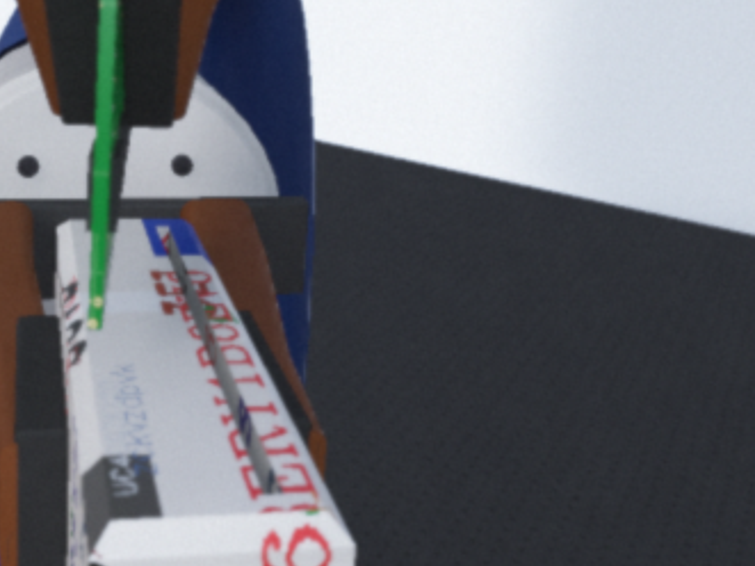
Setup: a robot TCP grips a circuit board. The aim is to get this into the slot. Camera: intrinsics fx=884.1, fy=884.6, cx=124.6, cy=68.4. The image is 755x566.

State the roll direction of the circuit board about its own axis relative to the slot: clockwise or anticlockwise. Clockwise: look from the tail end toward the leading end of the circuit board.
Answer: clockwise
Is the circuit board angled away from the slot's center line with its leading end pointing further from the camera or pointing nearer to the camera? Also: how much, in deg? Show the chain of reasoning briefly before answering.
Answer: Leading end at (112, 219)
20 mm back along its center line: (118, 88)
If it were straight, that would be at (116, 88)
The difference has a component of 0.2 px nearer to the camera
At about 1.47 px/mm, that's 0.2 / 1.47 = 0.1 mm
Its tail end leans asin(0.1 / 20) = 0° that way
Answer: 0 degrees
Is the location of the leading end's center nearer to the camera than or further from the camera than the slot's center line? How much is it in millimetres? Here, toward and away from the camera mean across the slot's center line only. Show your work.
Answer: Leading end at (112, 219), slot at (201, 322)
Gap along the axis ≈ 7.8 mm
Pushed straight in, it lands at (111, 269)
Its miss has a component of 48.7 px further from the camera
Scale that way ≈ 3.06 px/mm
Offset = 48.7 / 3.06 = 15.9 mm
Answer: further, 15.9 mm
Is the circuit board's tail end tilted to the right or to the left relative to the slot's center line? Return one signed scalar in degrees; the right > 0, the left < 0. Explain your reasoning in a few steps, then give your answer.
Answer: Leading end at (112, 219)
20 mm back along its center line: (118, 88)
If it were straight, that would be at (116, 88)
The difference has a component of 2.7 px to the right
At about 6.9 px/mm, that's 2.7 / 6.9 = 0.4 mm
Its tail end leans asin(0.4 / 20) = 1° that way, so its leading end points to the left
Answer: 1
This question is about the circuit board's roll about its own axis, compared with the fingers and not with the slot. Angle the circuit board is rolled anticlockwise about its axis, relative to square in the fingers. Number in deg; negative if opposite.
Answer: 0
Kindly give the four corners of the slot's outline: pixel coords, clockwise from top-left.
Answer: (157, 229), (169, 228), (281, 487), (260, 488)
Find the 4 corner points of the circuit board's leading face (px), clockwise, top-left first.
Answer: (118, 155), (127, 156), (102, 325), (88, 324)
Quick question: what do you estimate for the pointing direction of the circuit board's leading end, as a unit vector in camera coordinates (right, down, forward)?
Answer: [-0.05, 0.98, 0.19]
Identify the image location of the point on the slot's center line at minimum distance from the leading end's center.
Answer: (204, 266)
